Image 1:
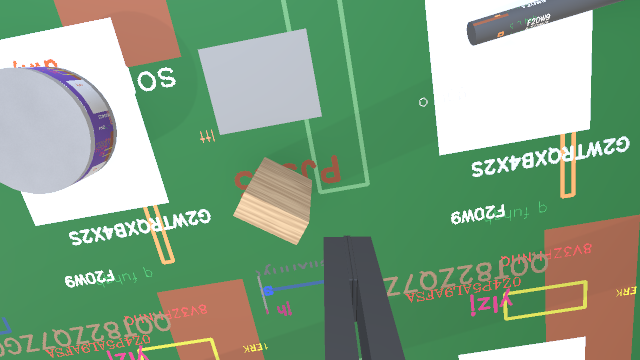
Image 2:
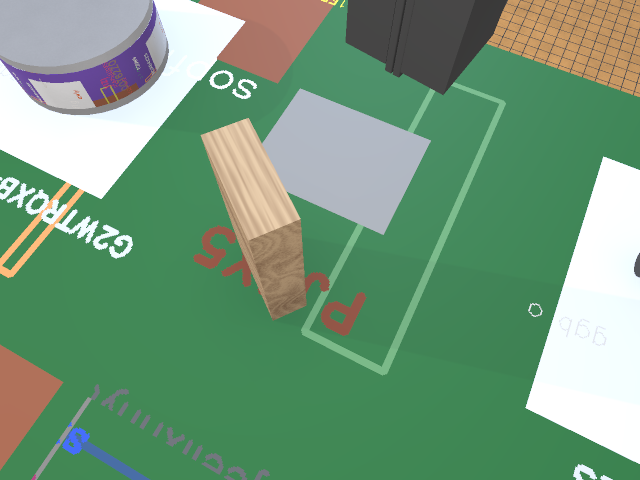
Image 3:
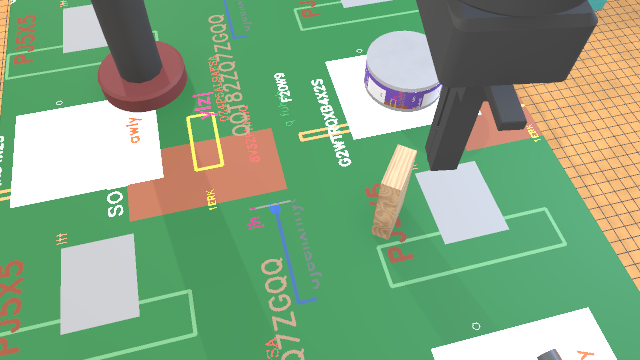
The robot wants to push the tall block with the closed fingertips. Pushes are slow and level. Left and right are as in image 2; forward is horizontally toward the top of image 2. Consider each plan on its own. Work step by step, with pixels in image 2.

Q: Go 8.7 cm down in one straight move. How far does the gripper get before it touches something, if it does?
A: Path of the gripper's tip: (417, 46) to (369, 250)
Height above the table: 14.6 cm to 5.9 cm
Nothing is in the way.
Answer: All the way

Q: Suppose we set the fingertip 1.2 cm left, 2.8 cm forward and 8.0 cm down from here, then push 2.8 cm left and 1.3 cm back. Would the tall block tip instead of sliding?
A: Center of mass: (262, 234)
Path: (333, 170) to (250, 203)
The push is 6.6 cm up, and the edge of the base is 0.8 cm past the center of mass.
Tipping takes table friction over about 0.1, and most tables have more.
Answer: Yes
